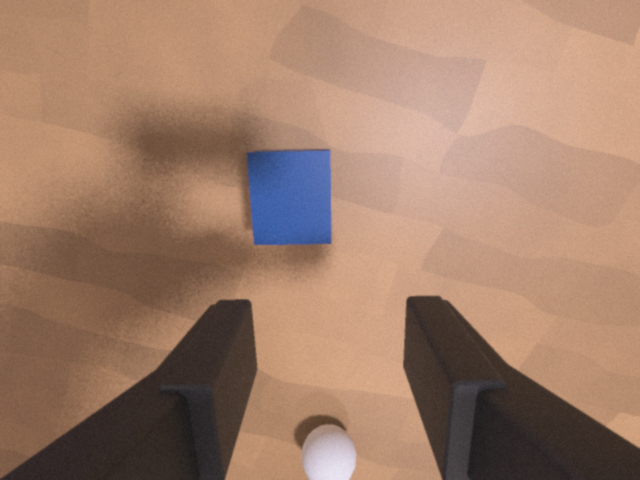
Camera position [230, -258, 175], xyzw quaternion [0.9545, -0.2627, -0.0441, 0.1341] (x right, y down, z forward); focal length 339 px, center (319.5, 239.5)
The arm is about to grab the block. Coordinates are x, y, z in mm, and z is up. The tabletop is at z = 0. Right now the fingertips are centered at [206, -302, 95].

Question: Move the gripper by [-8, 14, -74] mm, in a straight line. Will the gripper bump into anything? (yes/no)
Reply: yes

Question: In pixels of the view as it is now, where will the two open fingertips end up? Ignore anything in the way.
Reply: [255, 235] and [340, 233]

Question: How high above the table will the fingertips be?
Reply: 21 mm

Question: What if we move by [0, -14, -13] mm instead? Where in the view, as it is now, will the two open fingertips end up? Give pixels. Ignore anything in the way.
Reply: [288, 347] and [415, 345]

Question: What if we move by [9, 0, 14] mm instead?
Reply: [275, 352] and [453, 349]

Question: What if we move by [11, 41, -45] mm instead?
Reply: [241, 170] and [351, 167]
